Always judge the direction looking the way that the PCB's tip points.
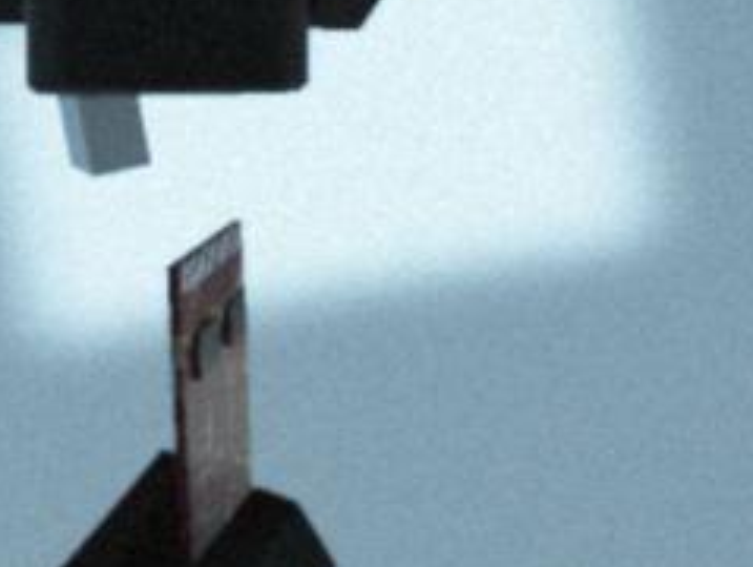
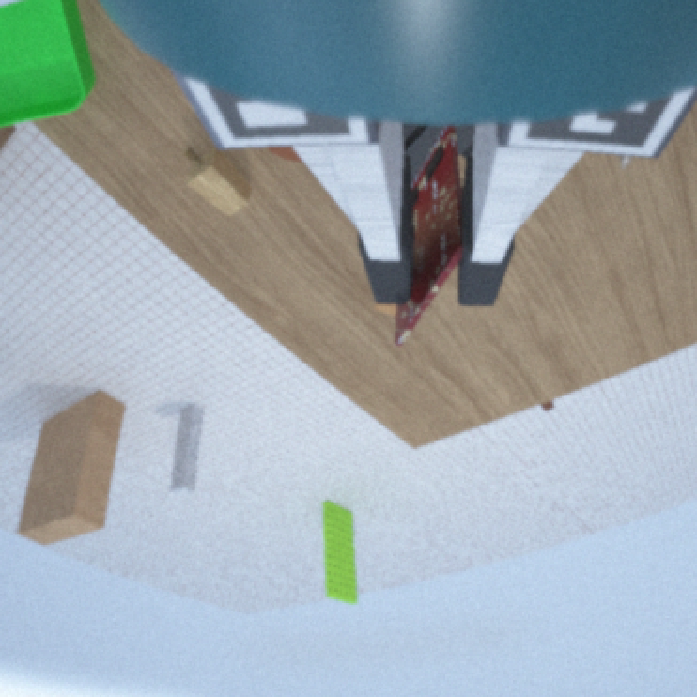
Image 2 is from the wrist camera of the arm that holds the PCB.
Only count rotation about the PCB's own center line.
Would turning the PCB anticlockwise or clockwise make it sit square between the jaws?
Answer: anticlockwise
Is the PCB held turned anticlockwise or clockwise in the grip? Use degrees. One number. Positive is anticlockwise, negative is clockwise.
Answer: -26
